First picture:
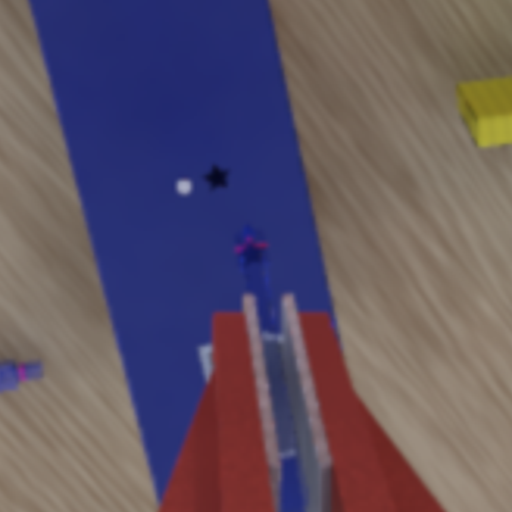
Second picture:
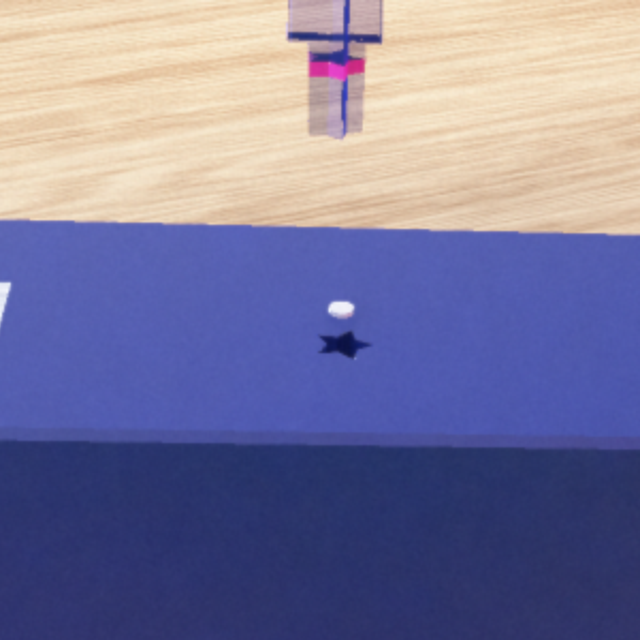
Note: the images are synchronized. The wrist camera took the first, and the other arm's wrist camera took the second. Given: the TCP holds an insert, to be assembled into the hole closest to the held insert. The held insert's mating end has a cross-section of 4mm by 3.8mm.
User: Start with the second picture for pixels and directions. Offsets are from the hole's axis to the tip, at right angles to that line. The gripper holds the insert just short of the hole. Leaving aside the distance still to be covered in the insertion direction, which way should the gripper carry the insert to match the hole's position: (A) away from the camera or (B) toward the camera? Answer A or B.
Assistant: A
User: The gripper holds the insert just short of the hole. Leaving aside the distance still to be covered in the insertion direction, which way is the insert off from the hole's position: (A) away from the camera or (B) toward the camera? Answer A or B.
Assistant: B
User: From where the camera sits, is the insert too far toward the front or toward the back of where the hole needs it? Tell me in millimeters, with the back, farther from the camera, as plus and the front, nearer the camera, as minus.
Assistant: -2.2 mm
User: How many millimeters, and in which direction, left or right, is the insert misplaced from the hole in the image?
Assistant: 1.3 mm, left
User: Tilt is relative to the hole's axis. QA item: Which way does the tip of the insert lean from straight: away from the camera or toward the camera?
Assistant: The tip leans 4° toward the camera.
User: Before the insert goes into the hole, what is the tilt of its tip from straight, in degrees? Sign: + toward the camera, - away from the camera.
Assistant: +4°
